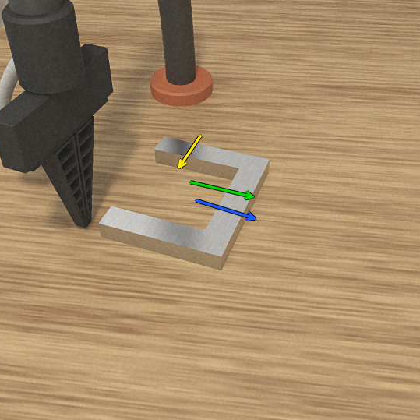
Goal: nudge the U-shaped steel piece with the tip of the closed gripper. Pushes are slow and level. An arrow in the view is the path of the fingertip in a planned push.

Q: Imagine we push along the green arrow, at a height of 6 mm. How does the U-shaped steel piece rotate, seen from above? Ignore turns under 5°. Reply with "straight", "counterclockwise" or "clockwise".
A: clockwise

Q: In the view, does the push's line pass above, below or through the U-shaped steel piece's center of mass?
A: Above it

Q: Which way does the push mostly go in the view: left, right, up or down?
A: right

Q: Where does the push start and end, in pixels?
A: From (190, 182) to (252, 196)
